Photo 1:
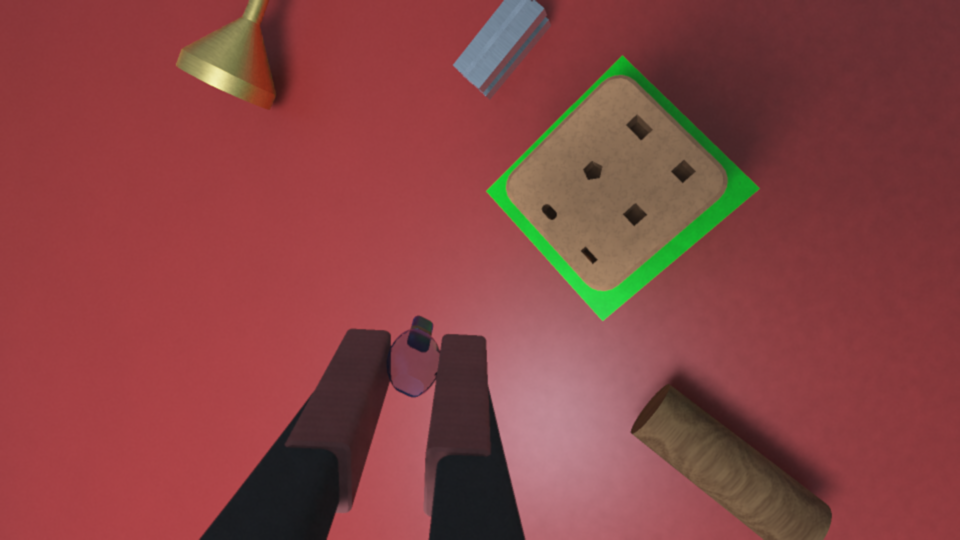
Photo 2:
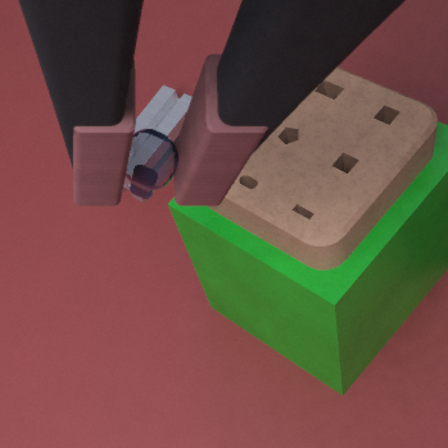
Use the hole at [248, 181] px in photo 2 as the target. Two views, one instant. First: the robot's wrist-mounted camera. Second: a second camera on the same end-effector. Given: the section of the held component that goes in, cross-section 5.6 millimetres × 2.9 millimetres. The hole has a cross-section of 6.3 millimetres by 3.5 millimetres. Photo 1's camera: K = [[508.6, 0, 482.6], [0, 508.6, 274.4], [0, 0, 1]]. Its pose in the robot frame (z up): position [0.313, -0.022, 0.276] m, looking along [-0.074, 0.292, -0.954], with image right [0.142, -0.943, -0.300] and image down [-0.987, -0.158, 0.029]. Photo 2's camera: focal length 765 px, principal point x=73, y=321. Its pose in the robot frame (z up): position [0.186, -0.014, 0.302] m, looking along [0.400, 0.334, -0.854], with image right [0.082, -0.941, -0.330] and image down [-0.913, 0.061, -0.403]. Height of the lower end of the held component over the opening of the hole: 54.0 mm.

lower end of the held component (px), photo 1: x=423, y=322
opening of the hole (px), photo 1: x=549, y=211
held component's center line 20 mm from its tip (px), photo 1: x=414, y=360
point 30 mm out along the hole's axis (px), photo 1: x=531, y=202
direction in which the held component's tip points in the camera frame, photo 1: [-0.01, -0.33, 0.94]
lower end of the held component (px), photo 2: x=140, y=191
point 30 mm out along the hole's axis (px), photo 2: x=233, y=120
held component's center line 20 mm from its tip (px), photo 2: x=149, y=161
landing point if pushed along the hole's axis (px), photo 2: x=187, y=290
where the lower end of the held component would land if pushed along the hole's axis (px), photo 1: x=484, y=305
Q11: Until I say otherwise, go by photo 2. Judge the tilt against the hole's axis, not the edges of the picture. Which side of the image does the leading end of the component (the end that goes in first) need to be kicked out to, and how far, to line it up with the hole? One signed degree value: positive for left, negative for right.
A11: -14.8°
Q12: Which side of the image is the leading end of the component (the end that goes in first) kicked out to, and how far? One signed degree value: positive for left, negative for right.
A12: 14.8°
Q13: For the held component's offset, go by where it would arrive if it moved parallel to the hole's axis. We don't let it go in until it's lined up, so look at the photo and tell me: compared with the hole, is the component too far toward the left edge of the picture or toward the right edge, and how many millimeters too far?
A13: Toward the left edge, 27 mm
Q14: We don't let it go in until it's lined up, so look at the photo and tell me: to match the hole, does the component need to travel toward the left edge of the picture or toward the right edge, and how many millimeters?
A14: Toward the right edge, 27 mm
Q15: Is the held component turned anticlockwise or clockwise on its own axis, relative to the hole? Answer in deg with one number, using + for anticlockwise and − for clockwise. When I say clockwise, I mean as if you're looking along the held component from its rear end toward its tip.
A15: 15.7
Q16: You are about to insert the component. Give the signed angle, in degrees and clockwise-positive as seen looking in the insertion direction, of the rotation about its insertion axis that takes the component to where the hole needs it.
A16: +15.7°
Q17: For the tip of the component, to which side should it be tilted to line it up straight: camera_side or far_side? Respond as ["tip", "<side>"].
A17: ["tip", "camera_side"]
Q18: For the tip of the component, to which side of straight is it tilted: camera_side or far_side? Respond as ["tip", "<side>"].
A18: ["tip", "far_side"]
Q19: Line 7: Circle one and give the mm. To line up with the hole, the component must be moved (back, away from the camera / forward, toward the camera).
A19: Back, away from the camera, 30 mm
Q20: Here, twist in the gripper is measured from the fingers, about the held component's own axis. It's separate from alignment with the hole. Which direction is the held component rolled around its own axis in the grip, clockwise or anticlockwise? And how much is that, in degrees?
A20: 25.7° clockwise
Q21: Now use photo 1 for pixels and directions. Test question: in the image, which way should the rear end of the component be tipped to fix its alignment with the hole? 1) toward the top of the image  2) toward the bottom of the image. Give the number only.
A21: 1
